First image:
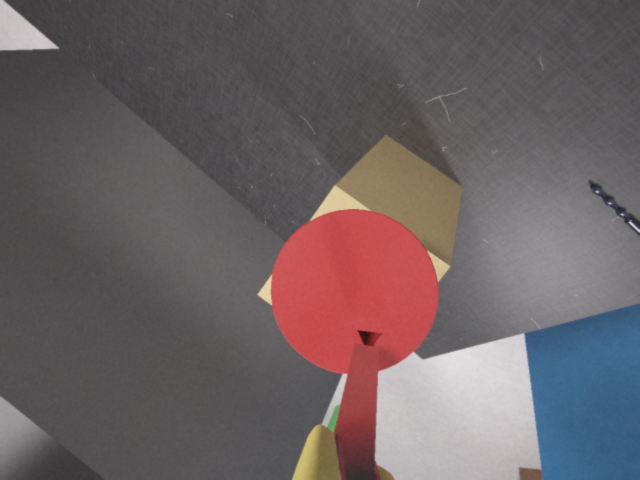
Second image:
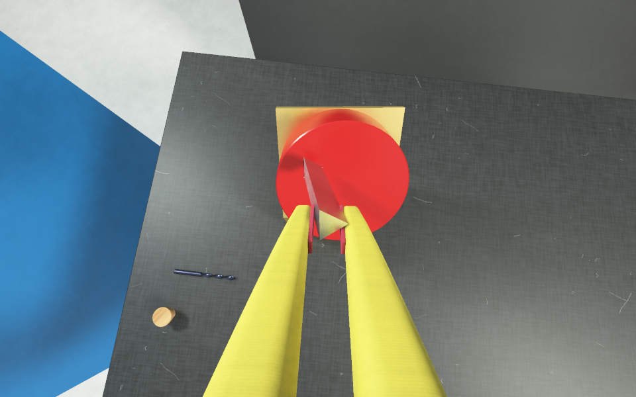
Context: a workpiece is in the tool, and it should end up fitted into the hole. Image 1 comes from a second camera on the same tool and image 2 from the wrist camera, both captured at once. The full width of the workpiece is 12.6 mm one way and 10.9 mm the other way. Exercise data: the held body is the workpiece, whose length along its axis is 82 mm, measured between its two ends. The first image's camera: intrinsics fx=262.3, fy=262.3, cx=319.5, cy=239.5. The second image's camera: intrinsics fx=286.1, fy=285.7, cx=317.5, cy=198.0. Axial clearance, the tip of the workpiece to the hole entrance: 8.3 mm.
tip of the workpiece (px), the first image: (366, 352)
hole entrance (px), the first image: (369, 339)
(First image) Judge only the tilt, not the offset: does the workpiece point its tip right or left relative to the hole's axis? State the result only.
right
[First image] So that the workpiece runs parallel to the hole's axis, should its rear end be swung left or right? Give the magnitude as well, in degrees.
9° right
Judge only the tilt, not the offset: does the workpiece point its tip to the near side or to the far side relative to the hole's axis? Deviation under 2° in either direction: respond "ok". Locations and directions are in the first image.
ok
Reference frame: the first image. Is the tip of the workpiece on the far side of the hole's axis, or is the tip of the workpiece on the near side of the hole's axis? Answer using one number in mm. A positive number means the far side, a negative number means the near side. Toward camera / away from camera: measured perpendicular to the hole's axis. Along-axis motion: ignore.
2.9
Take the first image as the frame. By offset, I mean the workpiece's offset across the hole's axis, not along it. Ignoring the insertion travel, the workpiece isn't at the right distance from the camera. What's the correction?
Bring it closer to the camera.
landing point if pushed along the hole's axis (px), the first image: (364, 345)
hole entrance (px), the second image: (310, 167)
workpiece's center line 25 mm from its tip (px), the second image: (313, 178)
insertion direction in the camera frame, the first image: [0.09, -0.03, 1.00]
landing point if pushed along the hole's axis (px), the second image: (309, 161)
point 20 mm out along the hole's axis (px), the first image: (373, 356)
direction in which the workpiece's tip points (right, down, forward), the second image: [-0.11, -0.37, 0.92]
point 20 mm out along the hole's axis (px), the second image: (309, 180)
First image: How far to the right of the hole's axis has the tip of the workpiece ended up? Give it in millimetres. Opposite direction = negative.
-3.2
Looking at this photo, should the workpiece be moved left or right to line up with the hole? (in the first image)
It should be moved right.
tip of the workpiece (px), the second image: (309, 166)
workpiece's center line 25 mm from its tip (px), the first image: (362, 380)
